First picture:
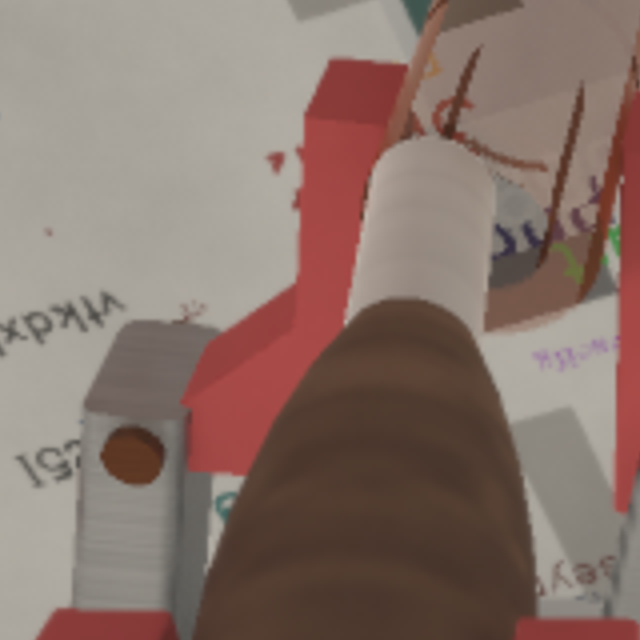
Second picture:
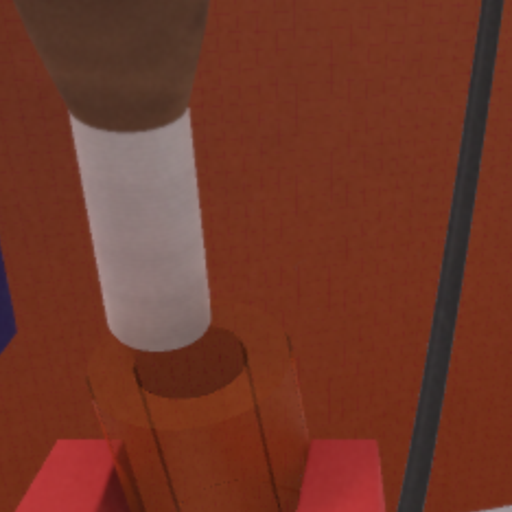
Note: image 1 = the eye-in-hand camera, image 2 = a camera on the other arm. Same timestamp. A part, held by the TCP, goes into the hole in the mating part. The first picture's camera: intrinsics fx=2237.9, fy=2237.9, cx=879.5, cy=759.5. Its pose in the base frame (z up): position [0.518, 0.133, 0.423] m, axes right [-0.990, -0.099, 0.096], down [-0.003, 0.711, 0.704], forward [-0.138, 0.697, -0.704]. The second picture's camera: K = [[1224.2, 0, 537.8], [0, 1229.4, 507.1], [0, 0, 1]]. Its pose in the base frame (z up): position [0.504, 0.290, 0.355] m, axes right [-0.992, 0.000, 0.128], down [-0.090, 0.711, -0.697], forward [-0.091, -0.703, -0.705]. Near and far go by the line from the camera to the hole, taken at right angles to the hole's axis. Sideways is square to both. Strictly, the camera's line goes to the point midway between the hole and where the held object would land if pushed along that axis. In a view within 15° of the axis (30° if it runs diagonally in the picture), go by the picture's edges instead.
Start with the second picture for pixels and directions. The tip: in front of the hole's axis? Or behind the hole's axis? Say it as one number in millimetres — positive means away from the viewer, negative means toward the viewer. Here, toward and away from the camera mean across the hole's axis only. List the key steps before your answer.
The second picture: tip at [160, 321], hole at [190, 360]
The first picture: tip at [434, 189], hole at [482, 232]
Let g be the gap along the axis, d the offset away from the second picture's camera, and s the offset to the right in the second picture
s ≈ -1.4 mm
In the second picture it looks 3.5 mm out along the axis: 0.79 g + 0.61 d + 0.01 s = 3.5
In the first picture it looks -1.6 mm out along the axis: 0.56 g - 0.67 d - 0.49 s = -1.6
Solving: g = 1.1 mm, d = 4.3 mm
Final answer: 4.3
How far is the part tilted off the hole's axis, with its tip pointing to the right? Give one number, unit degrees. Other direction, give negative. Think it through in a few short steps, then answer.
Tip at [160, 321]
20 mm back along its center line: [126, 86]
If it were straight, that would be at [95, 88]
The difference has a component of 30.2 px to the right
At about 15.02 px/mm, that's 30.2 / 15.02 = 2.0 mm
Its tail end leans asin(2.0 / 20) = 6° that way, so its tip points to the left
Final answer: -6
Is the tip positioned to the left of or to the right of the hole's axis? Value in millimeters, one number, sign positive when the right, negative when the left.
-1.4
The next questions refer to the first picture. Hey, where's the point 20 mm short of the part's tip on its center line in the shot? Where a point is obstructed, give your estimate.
[408, 368]
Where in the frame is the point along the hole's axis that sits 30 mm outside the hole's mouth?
[398, 520]
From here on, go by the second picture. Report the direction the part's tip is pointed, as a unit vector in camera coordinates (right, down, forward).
[-0.10, 0.70, 0.70]
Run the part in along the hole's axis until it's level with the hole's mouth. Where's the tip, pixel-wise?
[163, 333]
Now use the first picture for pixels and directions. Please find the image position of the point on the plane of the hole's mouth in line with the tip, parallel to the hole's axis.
[437, 180]
